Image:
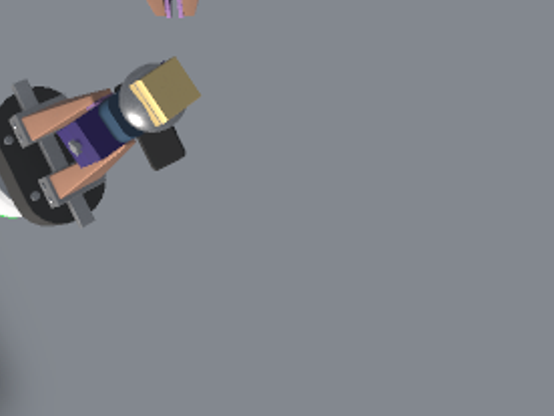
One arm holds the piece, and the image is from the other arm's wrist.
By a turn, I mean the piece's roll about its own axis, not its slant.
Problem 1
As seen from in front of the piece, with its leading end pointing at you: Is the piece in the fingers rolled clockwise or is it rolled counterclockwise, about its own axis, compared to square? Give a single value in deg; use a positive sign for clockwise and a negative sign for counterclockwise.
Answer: -9
